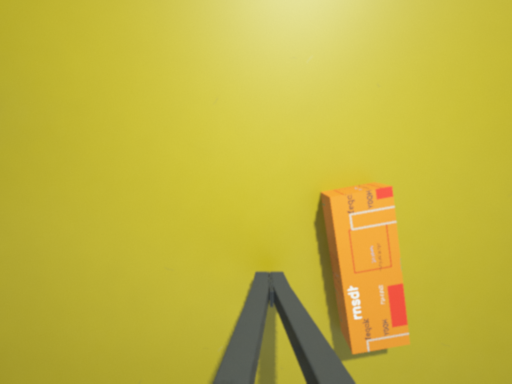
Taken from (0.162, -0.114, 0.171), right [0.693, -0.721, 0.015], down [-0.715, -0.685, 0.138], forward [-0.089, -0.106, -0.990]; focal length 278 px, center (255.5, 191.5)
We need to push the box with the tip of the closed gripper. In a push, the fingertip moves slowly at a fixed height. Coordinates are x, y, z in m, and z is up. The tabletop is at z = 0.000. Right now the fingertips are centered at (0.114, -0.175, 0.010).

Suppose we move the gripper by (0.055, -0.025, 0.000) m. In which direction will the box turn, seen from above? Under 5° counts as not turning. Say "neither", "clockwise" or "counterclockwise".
clockwise

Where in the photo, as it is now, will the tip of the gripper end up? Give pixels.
(362, 243)

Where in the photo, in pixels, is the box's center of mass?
(364, 266)
